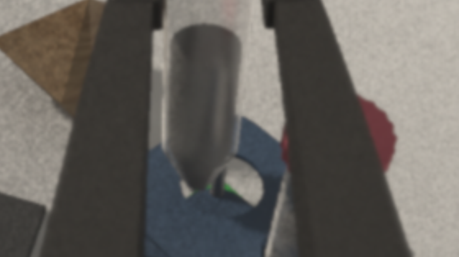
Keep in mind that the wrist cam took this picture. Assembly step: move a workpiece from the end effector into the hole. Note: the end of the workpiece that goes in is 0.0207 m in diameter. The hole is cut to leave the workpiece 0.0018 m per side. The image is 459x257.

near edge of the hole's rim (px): (219, 217)
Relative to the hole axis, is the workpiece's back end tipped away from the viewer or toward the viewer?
away
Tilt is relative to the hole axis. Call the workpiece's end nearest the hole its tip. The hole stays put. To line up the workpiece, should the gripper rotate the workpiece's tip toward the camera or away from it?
Rotate the tip 6° away from the camera.
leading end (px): (197, 186)
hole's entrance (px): (222, 183)
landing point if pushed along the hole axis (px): (196, 189)
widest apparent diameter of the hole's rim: 82 px
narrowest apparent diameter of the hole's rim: 66 px
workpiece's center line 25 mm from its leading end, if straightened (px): (201, 133)
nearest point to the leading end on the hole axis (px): (222, 180)
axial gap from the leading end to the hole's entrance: 1.4 mm
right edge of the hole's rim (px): (263, 186)
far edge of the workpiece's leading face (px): (197, 180)
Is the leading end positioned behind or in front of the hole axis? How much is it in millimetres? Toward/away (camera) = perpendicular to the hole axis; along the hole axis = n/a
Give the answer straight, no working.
3.1 mm in front
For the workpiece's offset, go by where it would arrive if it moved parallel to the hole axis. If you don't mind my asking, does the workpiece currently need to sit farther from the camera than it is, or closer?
farther
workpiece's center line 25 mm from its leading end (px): (201, 126)
